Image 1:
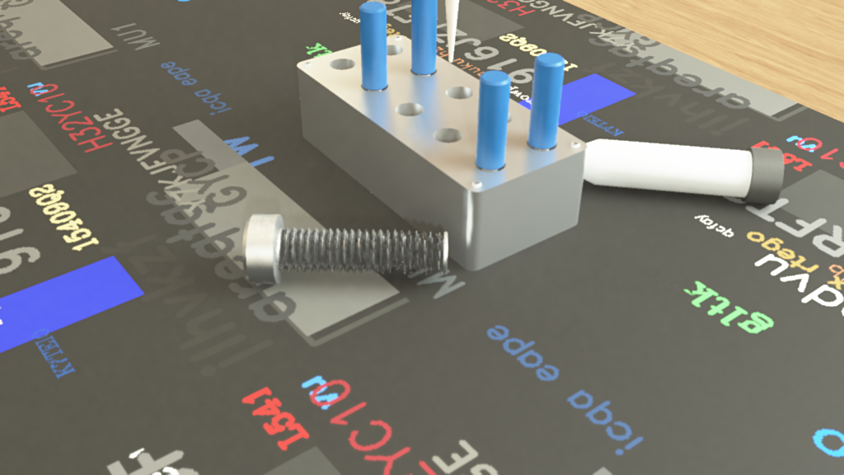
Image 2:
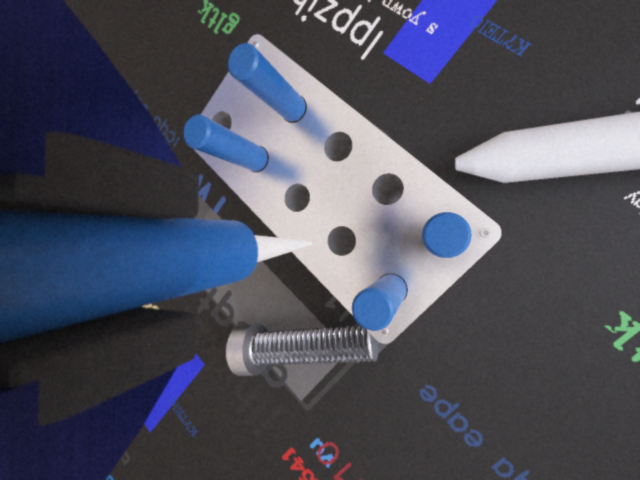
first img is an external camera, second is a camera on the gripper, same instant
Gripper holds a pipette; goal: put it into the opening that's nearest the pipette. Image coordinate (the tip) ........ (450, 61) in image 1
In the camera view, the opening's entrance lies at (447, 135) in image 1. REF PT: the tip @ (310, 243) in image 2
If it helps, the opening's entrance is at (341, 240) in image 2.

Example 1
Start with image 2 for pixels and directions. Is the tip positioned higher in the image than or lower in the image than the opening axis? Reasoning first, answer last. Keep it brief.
Tip at (310, 243), opening at (341, 240)
Gap along the axis ≈ 38.5 mm
Pushed straight in, it lands at (342, 242)
Its miss has a component of 1.6 px toward the bottom of the picture
Scale that way ≈ 2.13 px/mm
Offset = 1.6 / 2.13 = 0.8 mm
Answer: Lower
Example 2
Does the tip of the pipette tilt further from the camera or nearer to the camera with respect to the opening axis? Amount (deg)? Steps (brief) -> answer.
If it were straight, the pipette would be seen about 23° from end-on
It's seen about 23° from end-on
Its rear end leans 23 - 23 = 0°
Answer: 0°
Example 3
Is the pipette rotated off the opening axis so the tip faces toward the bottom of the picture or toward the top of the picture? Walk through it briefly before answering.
Tip at (310, 243)
50 mm back along its center line: (209, 253)
If it were straight, that would be at (210, 244)
The difference has a component of 9.0 px toward the bottom of the picture
At about 5.11 px/mm, that's 9.0 / 5.11 = 1.8 mm
Its rear end leans asin(1.8 / 50) = 2° that way, so its tip points toward the top of the picture
Answer: Up
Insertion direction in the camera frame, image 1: [-0.01, 0.81, 0.59]
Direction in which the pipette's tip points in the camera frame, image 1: [0.00, 0.79, 0.62]
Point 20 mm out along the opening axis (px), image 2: (327, 240)
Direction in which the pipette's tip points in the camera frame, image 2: [0.35, -0.03, 0.94]
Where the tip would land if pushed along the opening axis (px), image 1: (448, 136)
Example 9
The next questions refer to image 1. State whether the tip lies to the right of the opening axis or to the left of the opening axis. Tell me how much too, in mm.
Right, 0.3 mm
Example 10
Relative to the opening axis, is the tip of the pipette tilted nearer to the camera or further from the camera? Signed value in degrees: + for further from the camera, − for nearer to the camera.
2
